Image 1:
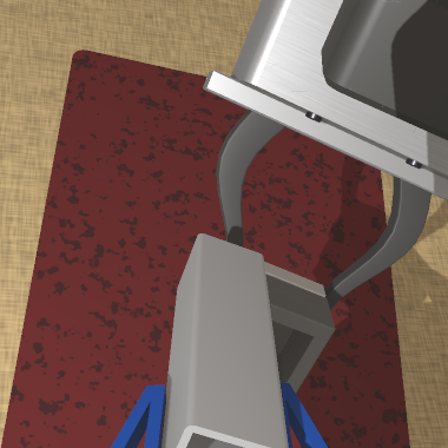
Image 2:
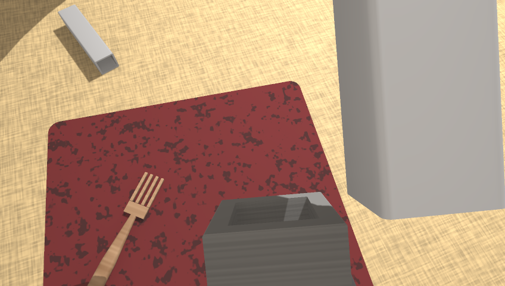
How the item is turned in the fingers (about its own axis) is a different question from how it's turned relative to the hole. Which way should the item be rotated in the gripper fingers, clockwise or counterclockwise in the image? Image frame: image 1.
Counterclockwise

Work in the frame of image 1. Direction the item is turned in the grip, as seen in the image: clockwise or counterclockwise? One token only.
clockwise

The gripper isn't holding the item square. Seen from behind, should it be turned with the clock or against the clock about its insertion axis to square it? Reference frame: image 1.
It should be turned against the clock.

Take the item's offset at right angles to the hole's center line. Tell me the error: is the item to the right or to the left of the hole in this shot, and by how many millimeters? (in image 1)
To the left, 13.6 millimeters

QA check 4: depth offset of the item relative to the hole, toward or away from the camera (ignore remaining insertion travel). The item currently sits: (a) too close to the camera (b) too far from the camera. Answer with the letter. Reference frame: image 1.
a

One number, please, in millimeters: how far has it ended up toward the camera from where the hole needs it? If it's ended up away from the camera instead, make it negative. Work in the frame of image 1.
+31.4 mm

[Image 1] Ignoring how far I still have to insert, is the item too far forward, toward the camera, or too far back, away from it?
It's too far forward.

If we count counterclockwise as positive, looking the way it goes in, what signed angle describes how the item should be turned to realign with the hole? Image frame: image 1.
-3°

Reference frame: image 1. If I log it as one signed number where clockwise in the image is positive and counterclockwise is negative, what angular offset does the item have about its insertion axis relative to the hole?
-3°
